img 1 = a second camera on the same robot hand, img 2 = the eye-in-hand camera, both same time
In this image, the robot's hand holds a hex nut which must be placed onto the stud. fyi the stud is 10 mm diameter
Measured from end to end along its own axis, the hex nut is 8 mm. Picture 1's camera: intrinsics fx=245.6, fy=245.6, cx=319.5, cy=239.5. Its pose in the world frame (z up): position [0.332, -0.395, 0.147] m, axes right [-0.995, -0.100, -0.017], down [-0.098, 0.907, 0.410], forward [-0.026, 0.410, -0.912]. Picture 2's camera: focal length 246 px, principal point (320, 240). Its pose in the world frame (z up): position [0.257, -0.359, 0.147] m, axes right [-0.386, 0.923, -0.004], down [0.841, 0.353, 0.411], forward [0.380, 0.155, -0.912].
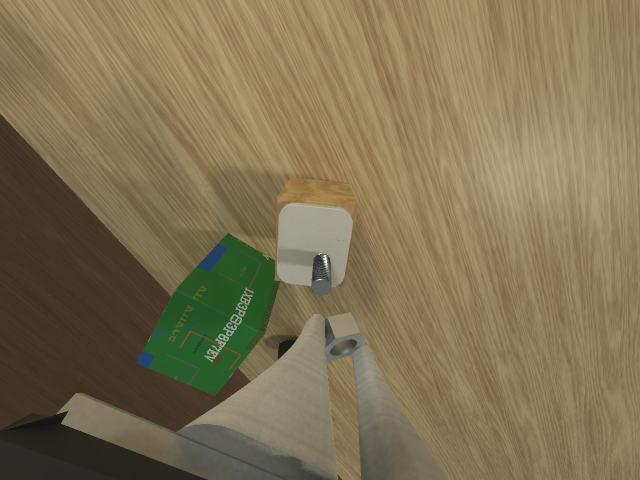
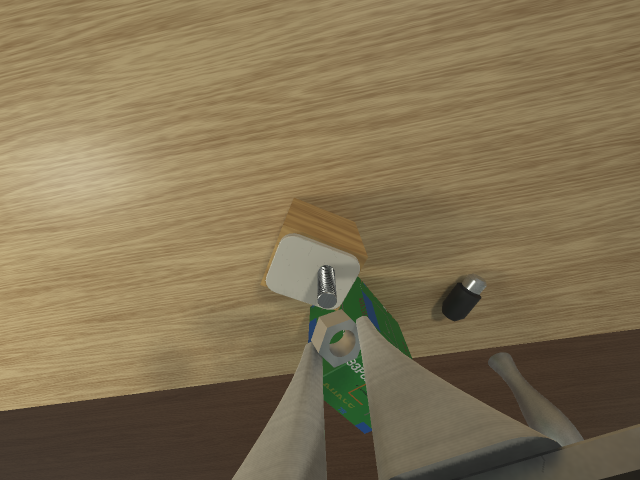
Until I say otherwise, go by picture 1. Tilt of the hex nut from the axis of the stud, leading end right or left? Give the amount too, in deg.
18.6° left
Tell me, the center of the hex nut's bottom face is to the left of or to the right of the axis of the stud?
right
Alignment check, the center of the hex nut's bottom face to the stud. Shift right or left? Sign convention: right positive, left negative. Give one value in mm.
-5
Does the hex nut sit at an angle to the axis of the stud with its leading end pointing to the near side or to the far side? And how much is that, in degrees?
16.9° to the near side
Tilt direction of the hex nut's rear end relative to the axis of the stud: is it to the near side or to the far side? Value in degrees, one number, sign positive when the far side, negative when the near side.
16.9
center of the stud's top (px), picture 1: (321, 287)
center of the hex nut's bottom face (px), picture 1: (335, 326)
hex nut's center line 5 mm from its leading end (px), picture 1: (339, 338)
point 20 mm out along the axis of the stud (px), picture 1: (320, 317)
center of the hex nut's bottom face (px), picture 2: (333, 331)
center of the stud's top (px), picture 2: (327, 301)
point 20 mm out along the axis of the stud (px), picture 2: (328, 332)
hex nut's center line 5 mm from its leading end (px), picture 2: (338, 338)
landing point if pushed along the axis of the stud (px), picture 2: (330, 292)
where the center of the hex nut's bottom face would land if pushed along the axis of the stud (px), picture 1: (333, 288)
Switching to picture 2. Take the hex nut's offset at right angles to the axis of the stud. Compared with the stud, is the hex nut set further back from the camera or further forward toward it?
Further forward
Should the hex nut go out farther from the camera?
Yes
